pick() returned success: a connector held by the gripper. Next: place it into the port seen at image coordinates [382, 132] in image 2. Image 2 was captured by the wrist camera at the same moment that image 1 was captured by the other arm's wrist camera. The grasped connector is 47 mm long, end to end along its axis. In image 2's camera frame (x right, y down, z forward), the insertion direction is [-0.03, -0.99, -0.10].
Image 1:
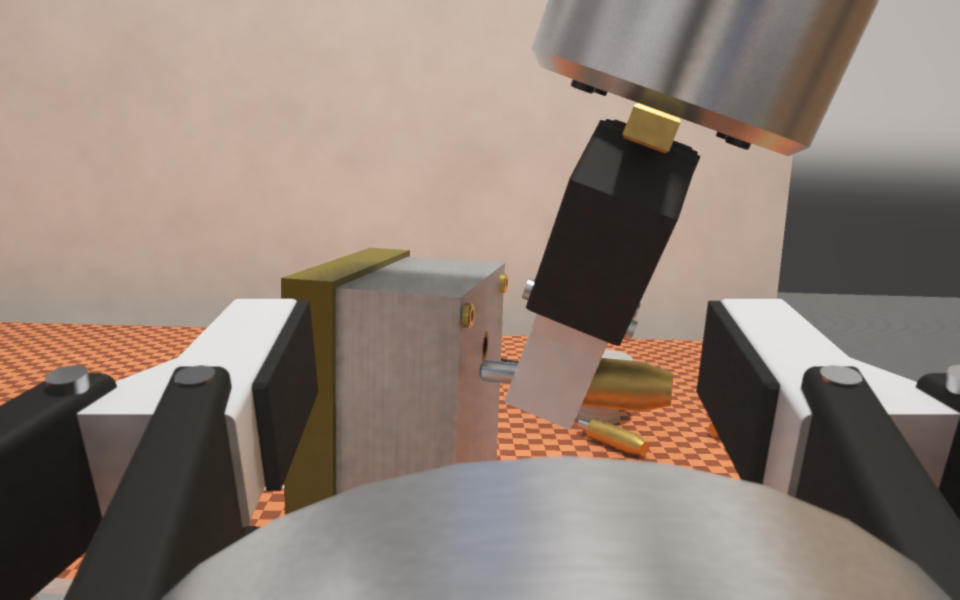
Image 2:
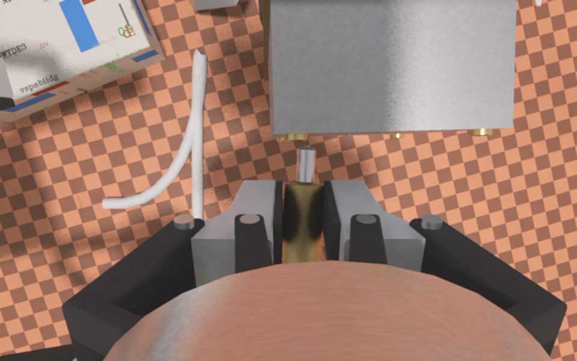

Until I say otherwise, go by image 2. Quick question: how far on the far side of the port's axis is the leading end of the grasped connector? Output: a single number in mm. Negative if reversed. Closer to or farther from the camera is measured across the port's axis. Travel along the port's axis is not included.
-4.3
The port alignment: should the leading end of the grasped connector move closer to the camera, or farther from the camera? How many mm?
farther, 4.3 mm
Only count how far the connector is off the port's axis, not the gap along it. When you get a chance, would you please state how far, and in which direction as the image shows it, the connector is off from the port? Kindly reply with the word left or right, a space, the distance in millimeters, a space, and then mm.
left 22.4 mm
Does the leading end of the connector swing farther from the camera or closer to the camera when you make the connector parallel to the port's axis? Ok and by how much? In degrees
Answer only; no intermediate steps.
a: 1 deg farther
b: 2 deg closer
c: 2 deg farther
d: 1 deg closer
b
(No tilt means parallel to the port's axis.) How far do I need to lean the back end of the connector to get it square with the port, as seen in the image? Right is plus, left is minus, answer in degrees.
4°
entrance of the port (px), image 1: [485, 346]
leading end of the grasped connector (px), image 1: [481, 370]
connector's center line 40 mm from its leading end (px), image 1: [640, 386]
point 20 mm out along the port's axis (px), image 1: [555, 352]
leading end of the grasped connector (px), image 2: [306, 147]
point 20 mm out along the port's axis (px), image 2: [382, 198]
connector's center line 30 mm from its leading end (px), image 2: [301, 246]
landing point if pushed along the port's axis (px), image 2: [306, 134]
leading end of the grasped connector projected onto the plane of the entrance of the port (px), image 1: [467, 369]
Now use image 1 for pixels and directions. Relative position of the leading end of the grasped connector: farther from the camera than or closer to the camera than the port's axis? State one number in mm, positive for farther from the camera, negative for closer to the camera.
-21.9
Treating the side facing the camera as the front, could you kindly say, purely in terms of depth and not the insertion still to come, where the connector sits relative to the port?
In front of it
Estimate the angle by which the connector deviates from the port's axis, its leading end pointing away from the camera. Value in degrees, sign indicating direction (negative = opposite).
+5
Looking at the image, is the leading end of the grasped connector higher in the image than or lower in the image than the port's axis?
lower
